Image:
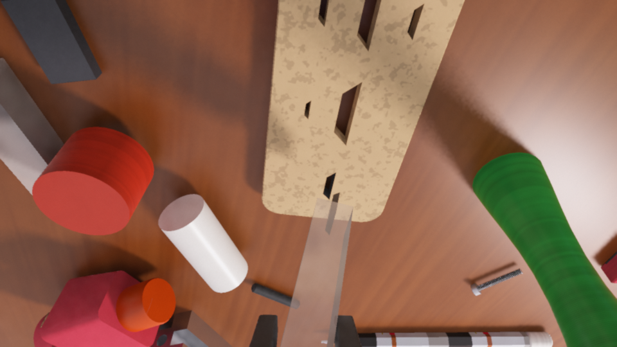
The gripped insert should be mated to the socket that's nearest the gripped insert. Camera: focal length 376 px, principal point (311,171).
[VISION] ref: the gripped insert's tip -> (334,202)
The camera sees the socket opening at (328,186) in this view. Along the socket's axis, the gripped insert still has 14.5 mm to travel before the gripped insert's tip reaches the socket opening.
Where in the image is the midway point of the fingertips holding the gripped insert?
(305,324)

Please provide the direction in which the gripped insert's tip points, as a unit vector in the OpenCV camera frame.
[0.18, -0.64, 0.75]

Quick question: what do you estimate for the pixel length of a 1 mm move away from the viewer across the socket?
1.9

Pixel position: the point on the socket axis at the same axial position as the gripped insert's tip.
(330,213)

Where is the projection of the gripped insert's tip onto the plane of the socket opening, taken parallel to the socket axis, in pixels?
(332,175)

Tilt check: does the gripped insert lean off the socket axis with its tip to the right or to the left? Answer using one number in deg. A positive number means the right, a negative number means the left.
11

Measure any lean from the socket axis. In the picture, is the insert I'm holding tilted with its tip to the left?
No

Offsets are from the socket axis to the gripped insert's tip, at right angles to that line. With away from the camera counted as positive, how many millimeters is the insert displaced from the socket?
-5 mm

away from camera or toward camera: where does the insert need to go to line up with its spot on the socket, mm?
away from camera, 5 mm
